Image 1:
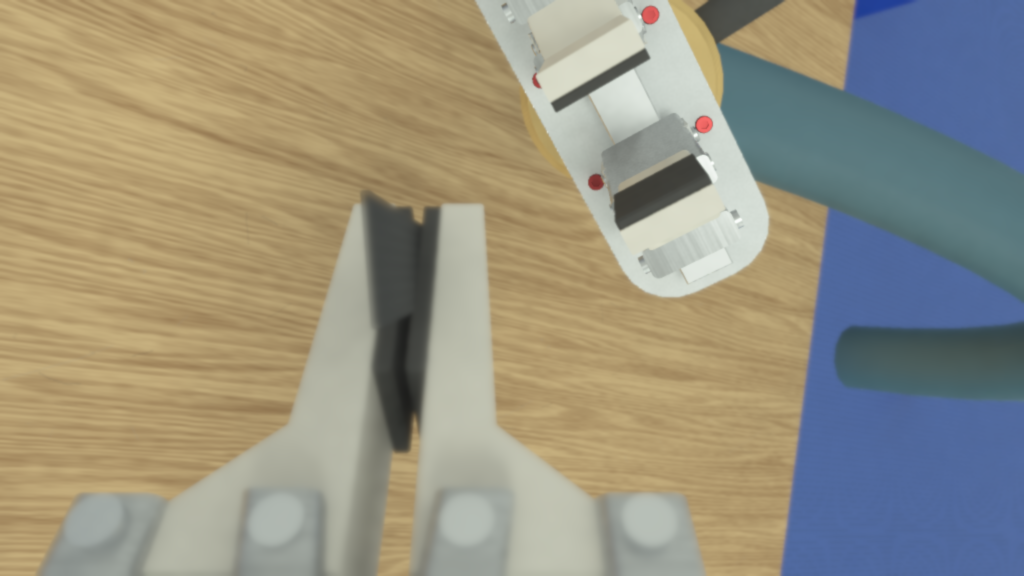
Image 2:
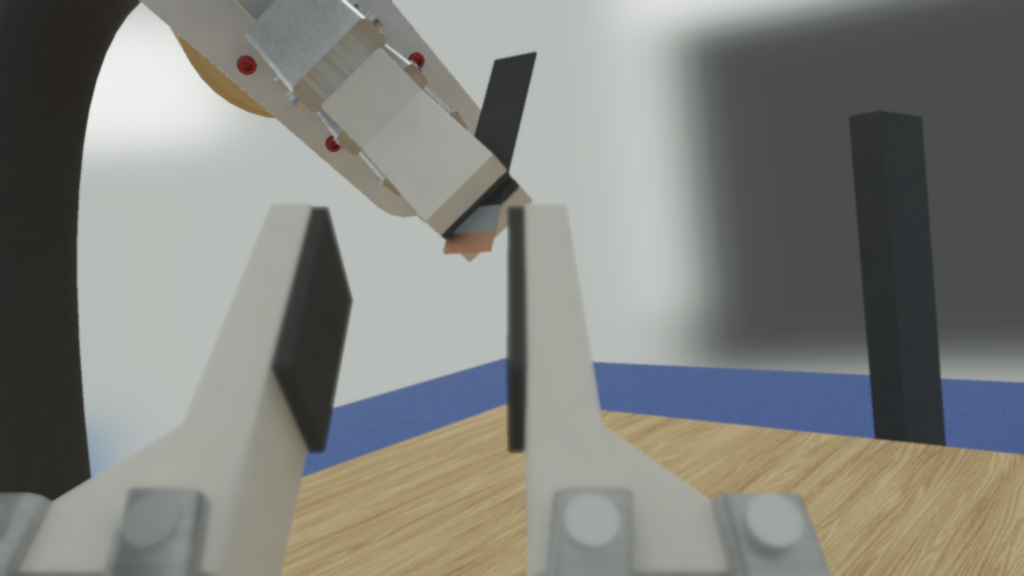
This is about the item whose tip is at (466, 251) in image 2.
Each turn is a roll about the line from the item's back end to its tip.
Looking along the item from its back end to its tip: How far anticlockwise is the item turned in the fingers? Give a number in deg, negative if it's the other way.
4

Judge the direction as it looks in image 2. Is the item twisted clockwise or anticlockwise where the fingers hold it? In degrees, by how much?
Clockwise, 4°

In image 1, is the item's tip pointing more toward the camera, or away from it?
Away

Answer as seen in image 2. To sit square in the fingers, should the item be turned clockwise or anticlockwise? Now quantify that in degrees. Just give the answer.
Anticlockwise, 4°

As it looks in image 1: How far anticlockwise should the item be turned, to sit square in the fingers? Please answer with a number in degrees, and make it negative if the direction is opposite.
-4

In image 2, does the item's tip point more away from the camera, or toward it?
Toward
